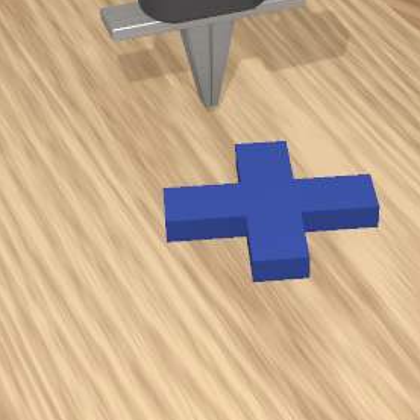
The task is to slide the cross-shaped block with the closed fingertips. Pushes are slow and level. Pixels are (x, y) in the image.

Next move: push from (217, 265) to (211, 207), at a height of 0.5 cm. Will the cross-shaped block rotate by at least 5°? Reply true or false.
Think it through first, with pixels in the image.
In the image, it goes mostly up.
The center of mass is at (270, 207).
The push's line passes left of the center of mass.
Pushing up, left of the center of mass, turns it clockwise.
Answer: true
